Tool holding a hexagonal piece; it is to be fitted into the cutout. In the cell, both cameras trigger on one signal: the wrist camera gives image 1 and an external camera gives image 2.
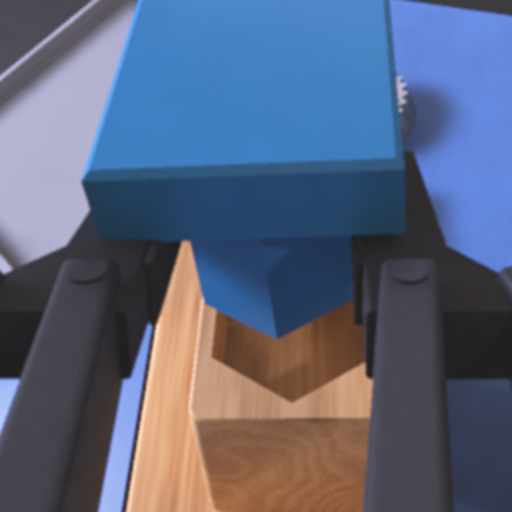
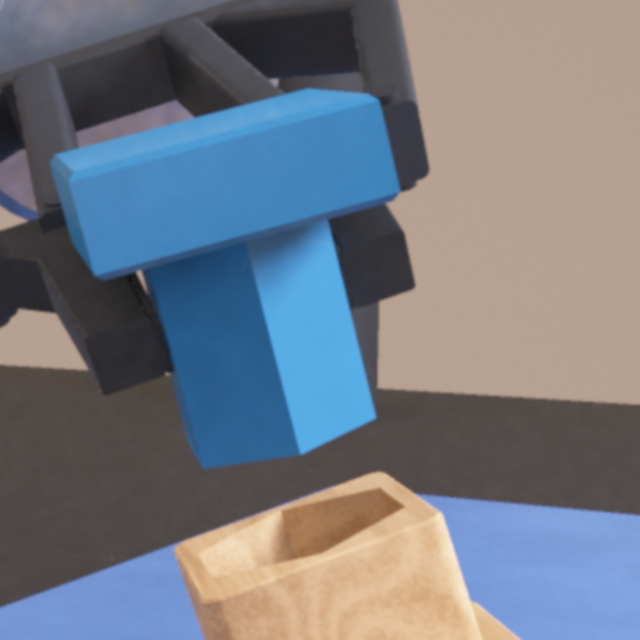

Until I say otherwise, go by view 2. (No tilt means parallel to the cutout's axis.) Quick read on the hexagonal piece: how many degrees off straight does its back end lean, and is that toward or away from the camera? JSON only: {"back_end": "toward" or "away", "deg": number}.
{"back_end": "toward", "deg": 4.0}
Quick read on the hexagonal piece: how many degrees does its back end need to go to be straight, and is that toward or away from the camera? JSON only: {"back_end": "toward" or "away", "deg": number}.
{"back_end": "away", "deg": 4.0}
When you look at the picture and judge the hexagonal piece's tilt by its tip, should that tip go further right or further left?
The tip should go further right.
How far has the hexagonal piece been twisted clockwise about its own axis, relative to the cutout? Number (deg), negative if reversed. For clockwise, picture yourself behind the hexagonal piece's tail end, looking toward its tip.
0.3
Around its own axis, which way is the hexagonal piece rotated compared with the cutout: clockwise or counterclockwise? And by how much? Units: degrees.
0.3° clockwise
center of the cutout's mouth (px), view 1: (294, 314)
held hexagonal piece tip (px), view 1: (281, 266)
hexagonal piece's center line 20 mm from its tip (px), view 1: (269, 184)
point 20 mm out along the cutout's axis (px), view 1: (291, 248)
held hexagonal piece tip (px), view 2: (280, 432)
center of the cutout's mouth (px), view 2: (299, 530)
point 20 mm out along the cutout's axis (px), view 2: (255, 398)
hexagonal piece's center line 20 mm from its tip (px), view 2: (245, 295)
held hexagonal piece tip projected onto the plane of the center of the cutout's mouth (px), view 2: (312, 527)
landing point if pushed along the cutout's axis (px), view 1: (284, 311)
